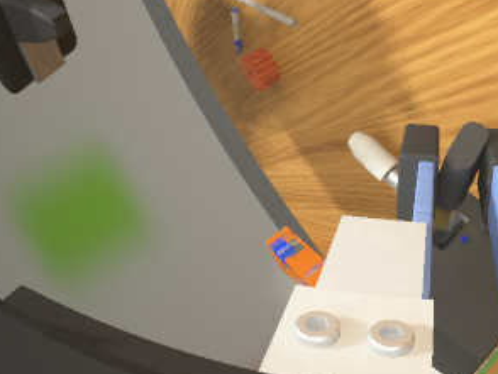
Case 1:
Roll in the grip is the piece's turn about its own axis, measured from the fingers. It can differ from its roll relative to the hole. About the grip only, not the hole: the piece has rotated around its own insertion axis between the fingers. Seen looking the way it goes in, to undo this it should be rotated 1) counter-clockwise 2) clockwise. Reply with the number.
1

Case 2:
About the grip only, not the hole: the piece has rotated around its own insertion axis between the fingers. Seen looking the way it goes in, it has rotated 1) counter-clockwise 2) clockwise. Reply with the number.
2

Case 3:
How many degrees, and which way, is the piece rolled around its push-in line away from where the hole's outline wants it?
13.8° counterclockwise.

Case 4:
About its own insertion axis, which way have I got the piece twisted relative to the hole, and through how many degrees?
Counterclockwise, through 13.8 degrees.

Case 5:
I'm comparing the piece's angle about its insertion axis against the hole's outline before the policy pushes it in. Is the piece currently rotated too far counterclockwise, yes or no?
Yes.

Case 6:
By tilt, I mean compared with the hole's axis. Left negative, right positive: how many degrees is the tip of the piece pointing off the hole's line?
-4.4°

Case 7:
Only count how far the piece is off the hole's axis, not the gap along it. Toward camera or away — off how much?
0.8 mm away from the camera.

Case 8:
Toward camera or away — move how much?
0.8 mm toward the camera.

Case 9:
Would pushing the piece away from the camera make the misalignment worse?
Yes

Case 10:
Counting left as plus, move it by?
-1.7 mm
